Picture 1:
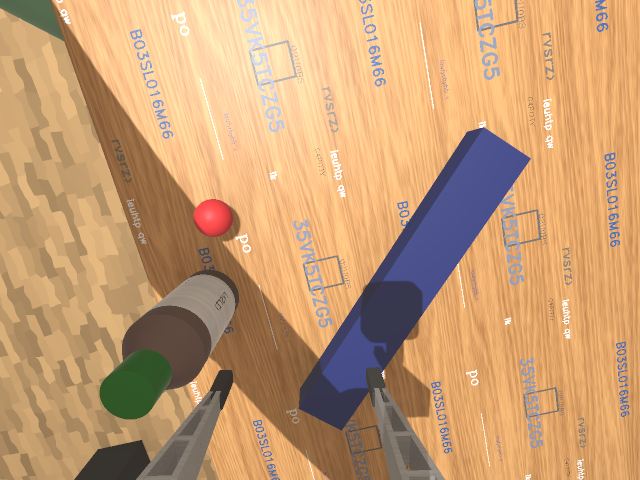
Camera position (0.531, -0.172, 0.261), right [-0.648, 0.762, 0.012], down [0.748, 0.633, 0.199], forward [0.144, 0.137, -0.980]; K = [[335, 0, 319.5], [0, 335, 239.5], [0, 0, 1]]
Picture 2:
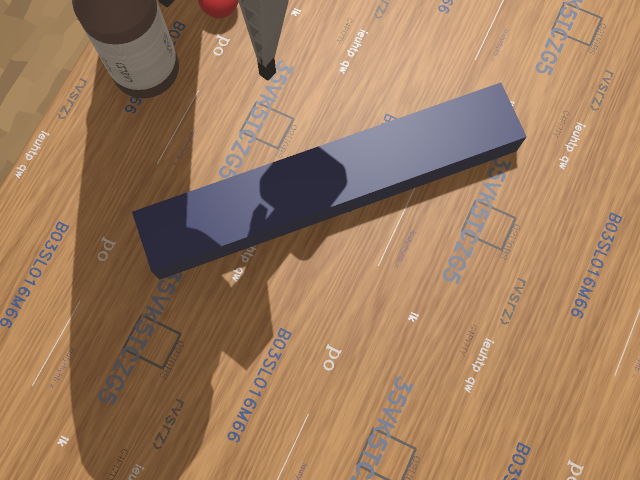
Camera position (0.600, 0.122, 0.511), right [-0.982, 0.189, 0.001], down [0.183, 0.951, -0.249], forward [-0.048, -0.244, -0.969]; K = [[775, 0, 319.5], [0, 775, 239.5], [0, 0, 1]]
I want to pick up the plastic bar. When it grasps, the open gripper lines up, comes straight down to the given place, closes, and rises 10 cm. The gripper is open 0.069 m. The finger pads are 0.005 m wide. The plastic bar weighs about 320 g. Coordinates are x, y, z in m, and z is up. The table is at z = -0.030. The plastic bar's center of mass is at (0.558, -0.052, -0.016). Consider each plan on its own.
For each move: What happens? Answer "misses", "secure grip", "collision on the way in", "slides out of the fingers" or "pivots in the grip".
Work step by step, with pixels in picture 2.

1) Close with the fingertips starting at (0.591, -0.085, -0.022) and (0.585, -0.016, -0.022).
Open fingertips: (277, 149) and (303, 236)
Their height above the table: 0.008 m
Way in: clear.
The fingers overlap it by 0.021 m from their tips.
Width at the pads: 0.045 m
Once gripped, the pads press on it head-on.
Weight: about 320 g
Center of mass: (331, 180), 0.031 m horizontally from the middle of where it's gripped
The pads can hold that.
Answer: secure grip

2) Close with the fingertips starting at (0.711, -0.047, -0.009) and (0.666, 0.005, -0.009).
Open fingertips: (116, 224) and (191, 284)
Their height above the table: 0.021 m
Way in: clear.
The fingers overlap it by 0.008 m from their tips.
They meet a corner or a slope.
That's too steep for friction to hold.
Answer: slides out of the fingers

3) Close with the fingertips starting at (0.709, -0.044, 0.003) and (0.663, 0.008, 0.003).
Open fingertips: (116, 222) and (193, 284)
Their height above the table: 0.033 m
Way in: clear.
Between the pads: nothing. They close 0.004 m short of it.
Answer: misses

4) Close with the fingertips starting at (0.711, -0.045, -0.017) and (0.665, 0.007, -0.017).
Open fingertips: (120, 228) and (195, 288)
Their height above the table: 0.013 m
Way in: clear.
The fingers overlap it by 0.015 m from their tips.
They meet a corner or a slope.
That's too steep for friction to hold.
Answer: slides out of the fingers

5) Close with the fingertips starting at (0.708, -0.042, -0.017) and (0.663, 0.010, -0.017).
Open fingertips: (124, 232) and (199, 292)
Their height above the table: 0.013 m
Way in: clear.
The fingers overlap it by 0.015 m from their tips.
They meet a corner or a slope.
That's too steep for friction to hold.
Answer: slides out of the fingers
